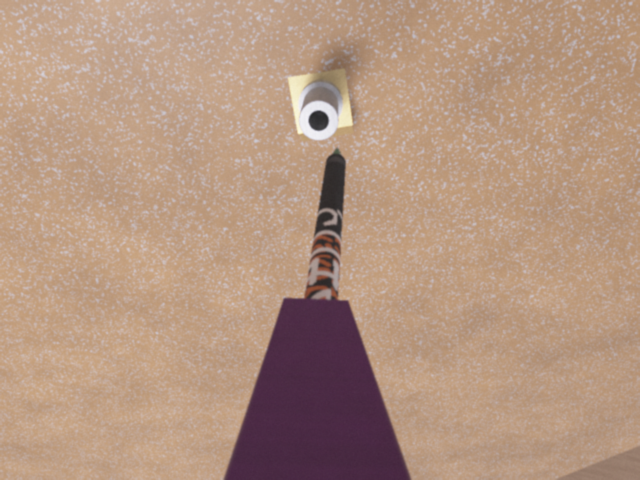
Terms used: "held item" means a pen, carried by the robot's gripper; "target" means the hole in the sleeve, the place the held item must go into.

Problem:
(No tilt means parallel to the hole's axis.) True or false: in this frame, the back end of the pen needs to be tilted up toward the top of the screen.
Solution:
True
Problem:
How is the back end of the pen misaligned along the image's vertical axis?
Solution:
Tilted down
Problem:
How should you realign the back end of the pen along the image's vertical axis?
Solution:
Tilt it up
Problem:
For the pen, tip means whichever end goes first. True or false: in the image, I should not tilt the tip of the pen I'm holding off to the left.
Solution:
False
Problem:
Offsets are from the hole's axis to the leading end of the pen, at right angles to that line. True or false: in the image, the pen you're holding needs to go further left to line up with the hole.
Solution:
True
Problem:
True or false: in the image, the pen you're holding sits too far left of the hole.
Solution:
False
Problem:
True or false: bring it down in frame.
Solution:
False
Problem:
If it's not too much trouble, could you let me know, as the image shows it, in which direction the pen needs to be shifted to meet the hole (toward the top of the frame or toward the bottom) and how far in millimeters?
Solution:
Toward the top of the frame, 8.1 mm
